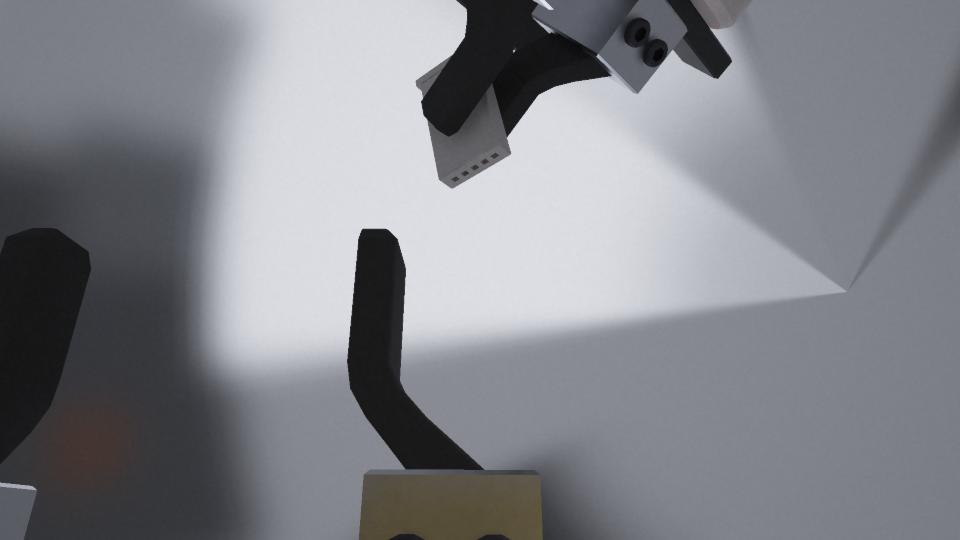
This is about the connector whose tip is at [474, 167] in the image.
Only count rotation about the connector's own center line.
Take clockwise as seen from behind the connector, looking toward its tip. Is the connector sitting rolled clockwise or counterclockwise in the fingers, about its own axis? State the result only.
Counterclockwise
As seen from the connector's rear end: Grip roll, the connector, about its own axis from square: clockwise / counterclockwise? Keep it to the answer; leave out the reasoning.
Counterclockwise
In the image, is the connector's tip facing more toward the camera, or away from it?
Toward
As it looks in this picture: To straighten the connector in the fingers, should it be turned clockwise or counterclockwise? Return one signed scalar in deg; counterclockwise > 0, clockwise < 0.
7
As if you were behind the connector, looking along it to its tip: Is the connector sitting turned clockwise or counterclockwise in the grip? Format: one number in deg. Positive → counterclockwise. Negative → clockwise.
7
